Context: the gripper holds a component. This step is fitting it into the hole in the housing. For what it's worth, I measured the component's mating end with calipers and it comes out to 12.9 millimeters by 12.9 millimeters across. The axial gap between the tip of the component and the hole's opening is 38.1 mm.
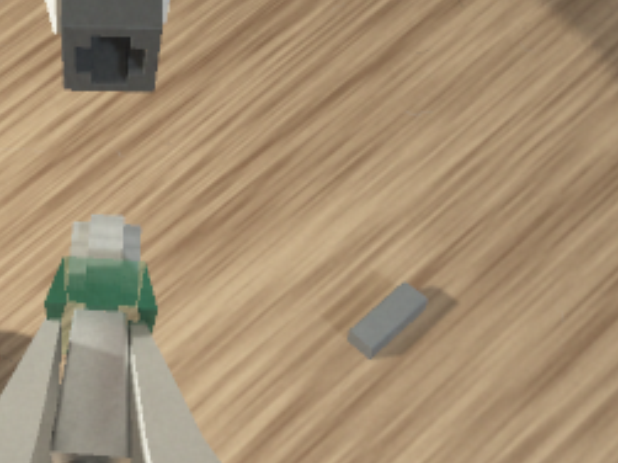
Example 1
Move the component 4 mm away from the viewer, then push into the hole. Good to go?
Not yet. That move goes the wrong way. Tilt the component's back end 2 degrees to the right, pivoting on its tip. Shift the component 4 mm toward the viewer. Then guide it straight in.

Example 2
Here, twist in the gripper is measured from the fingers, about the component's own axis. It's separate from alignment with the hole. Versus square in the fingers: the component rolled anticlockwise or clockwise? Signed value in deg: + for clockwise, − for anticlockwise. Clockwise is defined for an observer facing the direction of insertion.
0
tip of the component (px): (106, 230)
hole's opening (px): (110, 61)
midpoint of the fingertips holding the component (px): (93, 357)
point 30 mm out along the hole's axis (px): (107, 182)
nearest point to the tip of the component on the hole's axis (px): (106, 219)
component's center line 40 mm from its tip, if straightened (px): (102, 442)
